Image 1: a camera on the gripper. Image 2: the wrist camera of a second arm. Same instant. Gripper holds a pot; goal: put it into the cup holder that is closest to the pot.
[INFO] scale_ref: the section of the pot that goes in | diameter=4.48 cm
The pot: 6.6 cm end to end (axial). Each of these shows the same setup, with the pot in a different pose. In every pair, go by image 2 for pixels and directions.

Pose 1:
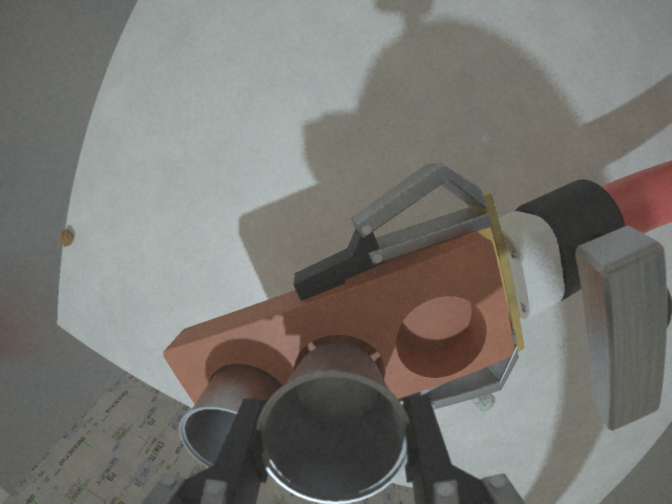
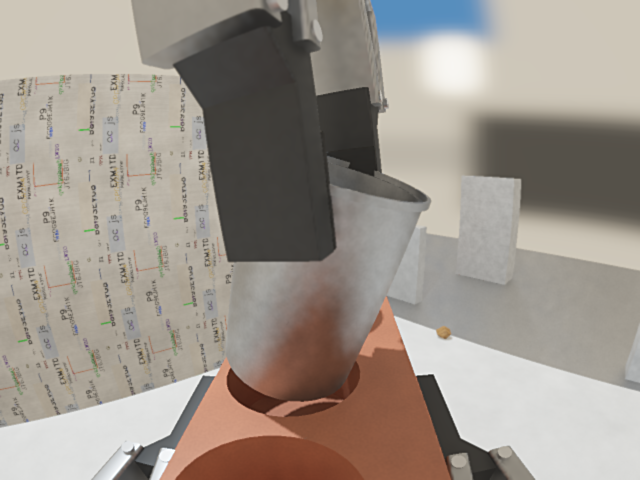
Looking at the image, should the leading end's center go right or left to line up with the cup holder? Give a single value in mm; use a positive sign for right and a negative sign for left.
+1
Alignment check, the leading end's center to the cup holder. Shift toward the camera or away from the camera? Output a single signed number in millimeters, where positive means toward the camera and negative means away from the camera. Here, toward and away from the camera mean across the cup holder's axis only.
+1
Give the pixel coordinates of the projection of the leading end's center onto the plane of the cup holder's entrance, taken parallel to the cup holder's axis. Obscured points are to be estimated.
(290, 370)

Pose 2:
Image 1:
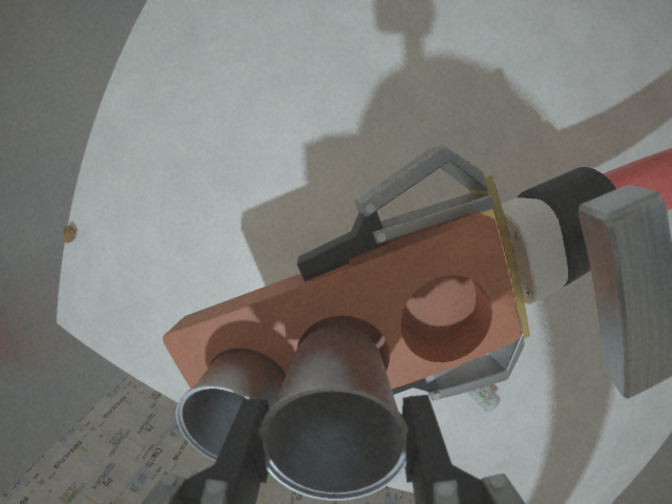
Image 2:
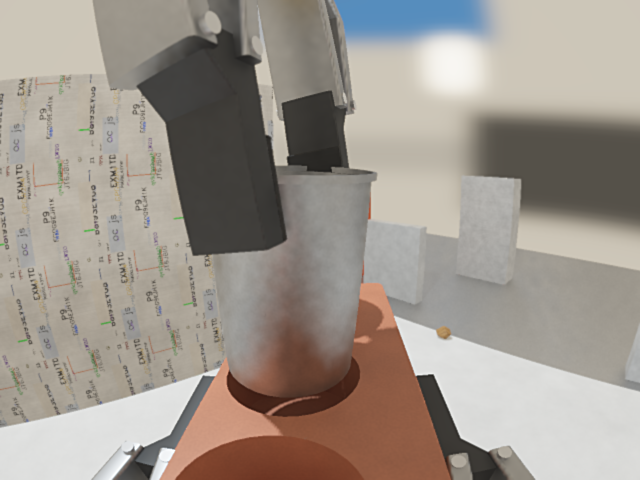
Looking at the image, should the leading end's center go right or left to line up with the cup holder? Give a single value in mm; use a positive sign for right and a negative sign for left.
+1
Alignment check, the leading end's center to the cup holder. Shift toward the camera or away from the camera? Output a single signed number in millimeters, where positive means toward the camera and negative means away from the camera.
+3
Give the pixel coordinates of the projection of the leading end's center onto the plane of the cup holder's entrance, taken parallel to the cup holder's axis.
(290, 367)

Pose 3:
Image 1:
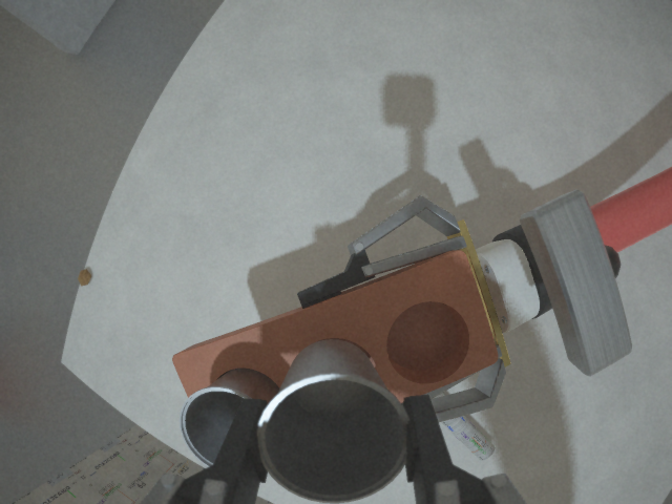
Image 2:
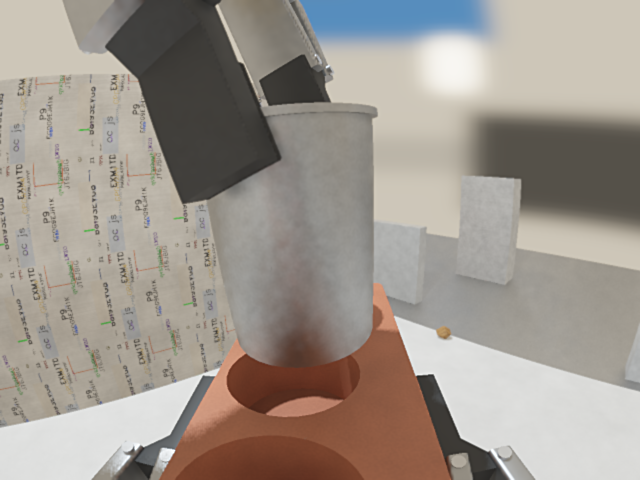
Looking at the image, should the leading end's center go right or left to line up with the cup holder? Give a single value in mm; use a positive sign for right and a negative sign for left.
-5
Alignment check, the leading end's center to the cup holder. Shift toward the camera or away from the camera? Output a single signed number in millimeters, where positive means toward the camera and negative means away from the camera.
-2
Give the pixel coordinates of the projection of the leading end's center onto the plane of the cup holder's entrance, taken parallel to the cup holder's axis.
(307, 374)

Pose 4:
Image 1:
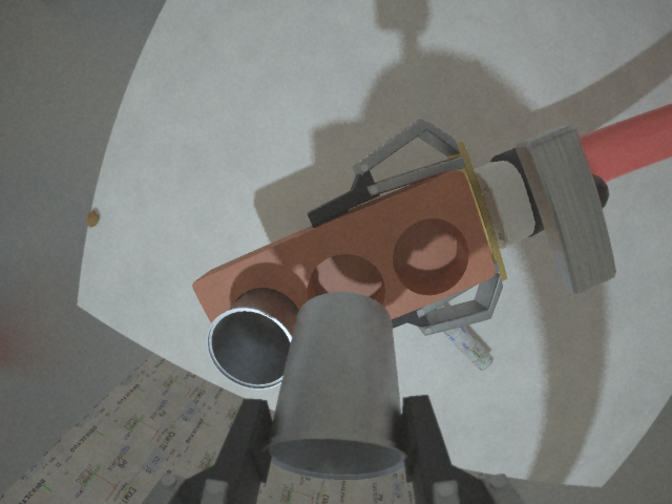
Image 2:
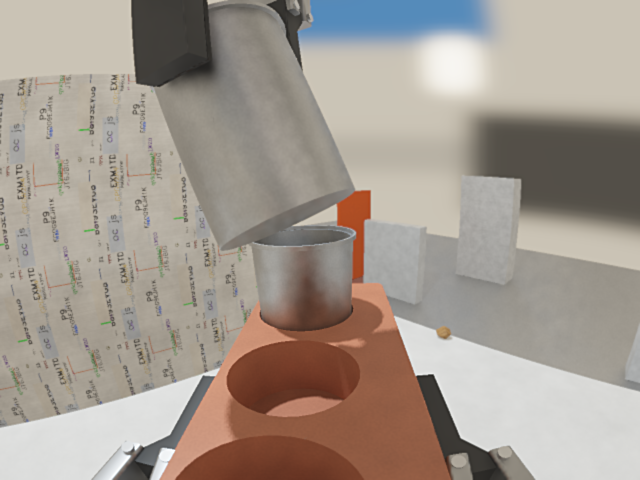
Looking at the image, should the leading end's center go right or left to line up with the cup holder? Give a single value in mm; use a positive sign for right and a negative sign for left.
-3
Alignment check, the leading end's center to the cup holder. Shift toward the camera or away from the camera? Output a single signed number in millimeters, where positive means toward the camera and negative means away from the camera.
-1
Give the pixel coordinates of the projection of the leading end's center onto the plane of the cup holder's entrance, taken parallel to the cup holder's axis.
(299, 374)
